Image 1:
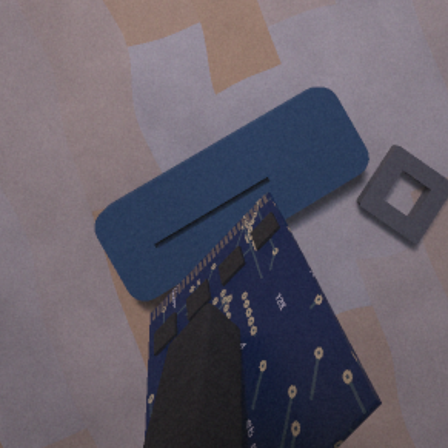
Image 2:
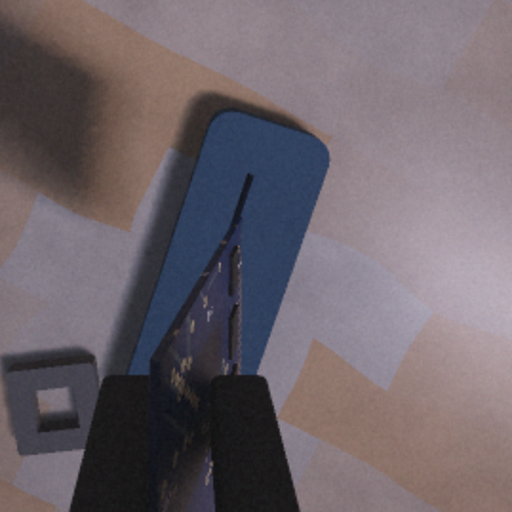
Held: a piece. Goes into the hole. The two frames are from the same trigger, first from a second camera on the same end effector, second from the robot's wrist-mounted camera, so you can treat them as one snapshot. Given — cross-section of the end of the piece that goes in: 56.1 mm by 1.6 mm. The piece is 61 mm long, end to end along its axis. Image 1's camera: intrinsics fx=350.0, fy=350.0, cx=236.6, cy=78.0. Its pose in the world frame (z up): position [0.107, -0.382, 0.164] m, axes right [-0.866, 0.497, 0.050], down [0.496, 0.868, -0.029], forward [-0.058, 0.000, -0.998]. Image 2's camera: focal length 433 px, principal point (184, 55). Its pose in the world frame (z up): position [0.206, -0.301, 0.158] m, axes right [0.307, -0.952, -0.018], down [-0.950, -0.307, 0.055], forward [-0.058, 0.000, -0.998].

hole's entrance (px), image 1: (212, 212)
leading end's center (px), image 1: (210, 253)
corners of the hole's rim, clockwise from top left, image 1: (154, 244), (267, 176), (270, 181), (156, 249)
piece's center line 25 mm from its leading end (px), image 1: (222, 322)
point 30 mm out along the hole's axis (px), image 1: (211, 242)
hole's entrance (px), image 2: (225, 249)
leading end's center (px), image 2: (238, 324)
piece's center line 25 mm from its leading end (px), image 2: (216, 390)
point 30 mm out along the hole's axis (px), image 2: (233, 302)
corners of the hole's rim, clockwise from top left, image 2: (247, 173), (254, 175), (204, 324), (197, 322)
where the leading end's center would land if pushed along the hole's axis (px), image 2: (226, 250)
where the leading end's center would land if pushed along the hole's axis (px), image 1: (212, 211)
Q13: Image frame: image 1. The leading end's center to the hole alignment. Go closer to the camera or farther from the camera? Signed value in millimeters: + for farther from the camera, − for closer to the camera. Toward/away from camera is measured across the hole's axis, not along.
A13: 0.4
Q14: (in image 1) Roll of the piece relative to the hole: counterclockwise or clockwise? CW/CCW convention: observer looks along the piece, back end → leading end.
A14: counterclockwise
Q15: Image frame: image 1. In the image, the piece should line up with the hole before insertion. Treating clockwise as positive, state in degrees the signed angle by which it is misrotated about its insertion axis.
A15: -18°
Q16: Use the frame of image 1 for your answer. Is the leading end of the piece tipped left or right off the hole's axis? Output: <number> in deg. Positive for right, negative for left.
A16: -9
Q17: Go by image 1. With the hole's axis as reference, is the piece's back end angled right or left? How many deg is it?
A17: 9 degrees right
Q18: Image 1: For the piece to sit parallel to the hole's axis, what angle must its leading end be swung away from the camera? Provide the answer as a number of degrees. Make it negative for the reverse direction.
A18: 15
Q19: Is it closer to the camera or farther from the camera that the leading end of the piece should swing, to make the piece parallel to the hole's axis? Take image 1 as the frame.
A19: farther
